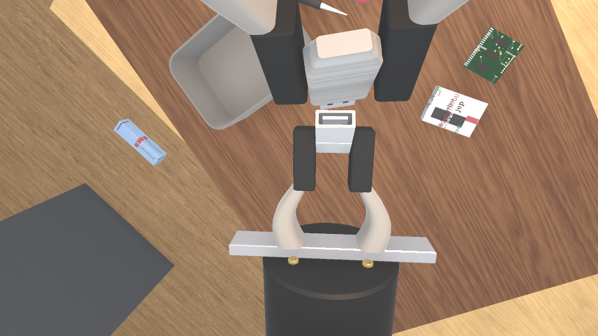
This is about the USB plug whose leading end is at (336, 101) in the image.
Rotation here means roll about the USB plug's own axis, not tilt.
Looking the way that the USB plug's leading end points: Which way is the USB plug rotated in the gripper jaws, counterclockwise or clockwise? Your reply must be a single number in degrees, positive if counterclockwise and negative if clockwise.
+7.7

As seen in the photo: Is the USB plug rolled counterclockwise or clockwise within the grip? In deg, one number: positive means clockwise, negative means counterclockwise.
-7.7

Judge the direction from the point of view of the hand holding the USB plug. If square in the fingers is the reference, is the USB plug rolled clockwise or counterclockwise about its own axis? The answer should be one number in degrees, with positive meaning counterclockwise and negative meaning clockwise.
+7.7

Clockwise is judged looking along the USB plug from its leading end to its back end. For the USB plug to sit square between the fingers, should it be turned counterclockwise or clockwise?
counterclockwise
